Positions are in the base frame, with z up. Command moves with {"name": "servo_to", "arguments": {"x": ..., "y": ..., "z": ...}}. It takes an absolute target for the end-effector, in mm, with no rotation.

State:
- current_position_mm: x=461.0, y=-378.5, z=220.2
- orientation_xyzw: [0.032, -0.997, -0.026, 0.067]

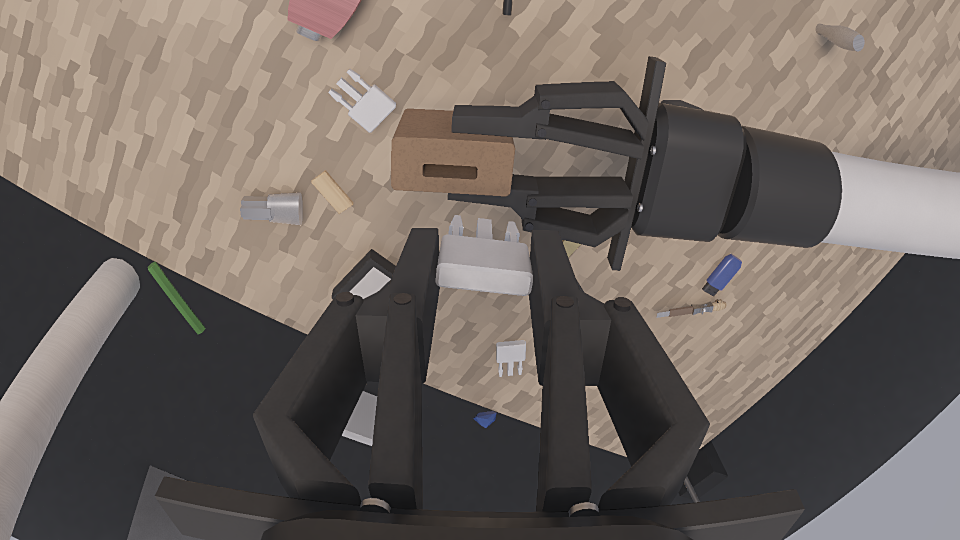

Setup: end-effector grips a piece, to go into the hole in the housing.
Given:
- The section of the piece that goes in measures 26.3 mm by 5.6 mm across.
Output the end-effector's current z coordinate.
220.2 mm
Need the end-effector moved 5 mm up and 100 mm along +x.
{"name": "servo_to", "arguments": {"x": 561.0, "y": -378.5, "z": 225.2}}
